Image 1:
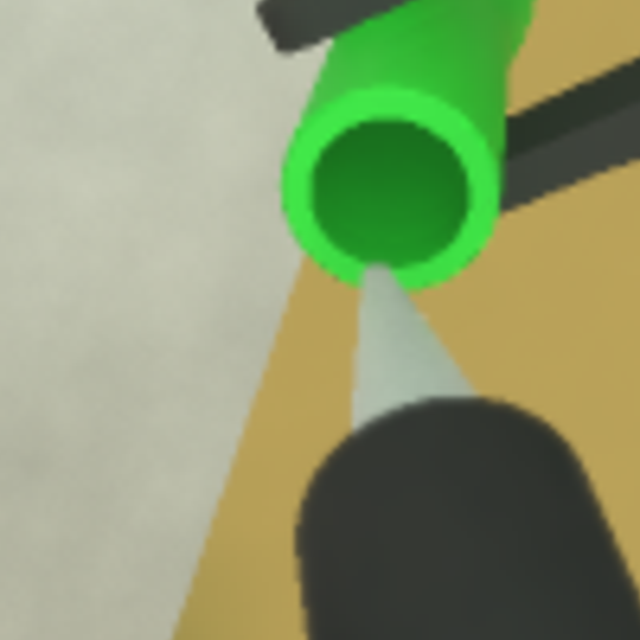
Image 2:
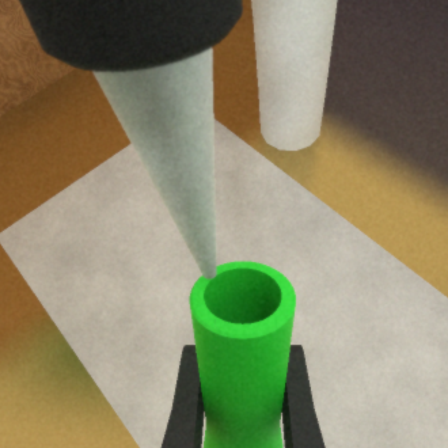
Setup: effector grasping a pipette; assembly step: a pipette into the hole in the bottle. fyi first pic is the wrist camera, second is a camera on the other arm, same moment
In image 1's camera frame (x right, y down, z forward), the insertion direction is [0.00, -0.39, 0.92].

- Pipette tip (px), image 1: [377, 278]
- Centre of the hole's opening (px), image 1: [389, 194]
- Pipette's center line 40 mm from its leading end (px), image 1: [459, 576]
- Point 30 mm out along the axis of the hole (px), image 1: [344, 383]
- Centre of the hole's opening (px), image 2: [242, 293]
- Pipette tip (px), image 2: [209, 273]
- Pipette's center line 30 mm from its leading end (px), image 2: [159, 83]
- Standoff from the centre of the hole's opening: 1 mm
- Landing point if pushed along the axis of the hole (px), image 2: [210, 277]
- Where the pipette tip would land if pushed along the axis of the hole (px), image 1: [378, 273]

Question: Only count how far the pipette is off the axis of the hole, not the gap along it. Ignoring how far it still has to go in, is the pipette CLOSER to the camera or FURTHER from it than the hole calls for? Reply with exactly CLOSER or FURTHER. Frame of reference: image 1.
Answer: FURTHER

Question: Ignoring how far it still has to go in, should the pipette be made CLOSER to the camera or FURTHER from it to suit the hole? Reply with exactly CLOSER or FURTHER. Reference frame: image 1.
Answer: CLOSER

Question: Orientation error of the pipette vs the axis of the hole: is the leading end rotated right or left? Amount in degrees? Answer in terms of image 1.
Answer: Left, 11°

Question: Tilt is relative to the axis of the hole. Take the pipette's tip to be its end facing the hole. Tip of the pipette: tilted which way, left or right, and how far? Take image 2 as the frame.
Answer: 6° to the right

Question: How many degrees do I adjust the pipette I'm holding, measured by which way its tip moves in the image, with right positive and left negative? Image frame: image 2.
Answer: -6°
